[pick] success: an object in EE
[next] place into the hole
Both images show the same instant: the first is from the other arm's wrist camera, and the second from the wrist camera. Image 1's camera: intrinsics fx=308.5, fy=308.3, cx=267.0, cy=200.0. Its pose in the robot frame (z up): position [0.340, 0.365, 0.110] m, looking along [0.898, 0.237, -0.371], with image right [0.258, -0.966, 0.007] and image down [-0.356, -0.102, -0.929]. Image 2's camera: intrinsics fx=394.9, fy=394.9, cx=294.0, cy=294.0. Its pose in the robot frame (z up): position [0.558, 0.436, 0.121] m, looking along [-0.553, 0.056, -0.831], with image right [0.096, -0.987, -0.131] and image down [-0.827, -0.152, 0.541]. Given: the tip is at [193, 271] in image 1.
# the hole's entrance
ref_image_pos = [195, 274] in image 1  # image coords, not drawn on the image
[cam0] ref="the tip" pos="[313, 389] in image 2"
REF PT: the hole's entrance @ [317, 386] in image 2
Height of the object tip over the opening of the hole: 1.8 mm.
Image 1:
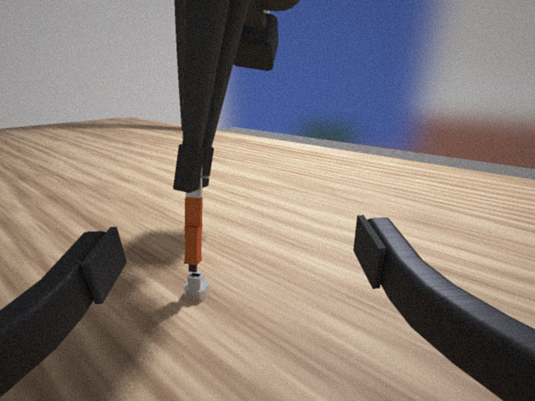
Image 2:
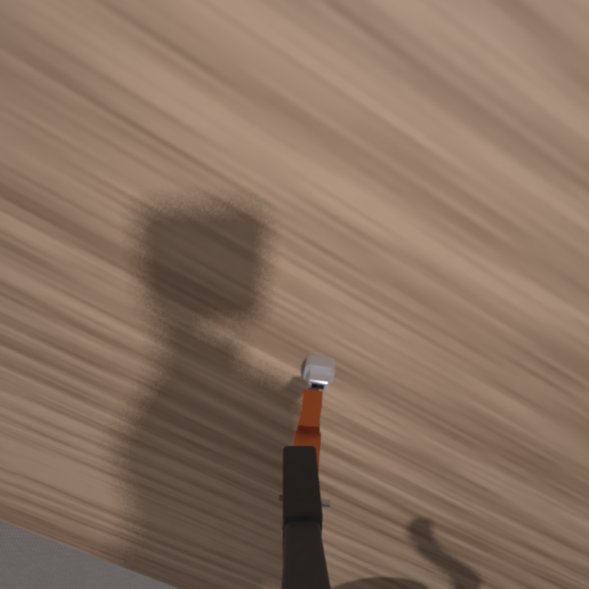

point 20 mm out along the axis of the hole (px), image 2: [312, 433]
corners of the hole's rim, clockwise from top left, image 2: [312, 383], [323, 385], [323, 389], [311, 387]
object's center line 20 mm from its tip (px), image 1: [193, 231]
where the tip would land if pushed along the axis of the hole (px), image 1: [193, 274]
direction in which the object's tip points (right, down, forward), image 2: [0.11, -0.36, 0.93]
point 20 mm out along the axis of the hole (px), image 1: [192, 238]
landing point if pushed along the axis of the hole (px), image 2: [314, 386]
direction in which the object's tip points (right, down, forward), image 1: [-0.05, 0.98, 0.18]
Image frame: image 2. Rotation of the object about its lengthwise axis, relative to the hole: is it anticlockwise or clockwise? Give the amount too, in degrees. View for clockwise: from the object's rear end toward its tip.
Hard to tell from this view: probably between 8 degrees clockwise and 24 degrees anticlockwise. I'd look again from closer, or from another side.
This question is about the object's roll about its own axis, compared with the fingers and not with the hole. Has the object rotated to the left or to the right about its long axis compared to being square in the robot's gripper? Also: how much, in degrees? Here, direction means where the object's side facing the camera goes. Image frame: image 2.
Can't tell exactly from this view: somewhere between 18 degrees left and 14 degrees right. I'd look again from closer, or from another side.
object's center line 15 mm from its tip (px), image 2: [310, 417]
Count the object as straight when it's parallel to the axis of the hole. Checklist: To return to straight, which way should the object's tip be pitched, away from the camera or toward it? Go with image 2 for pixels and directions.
The tip should be pitched 12° toward the camera.
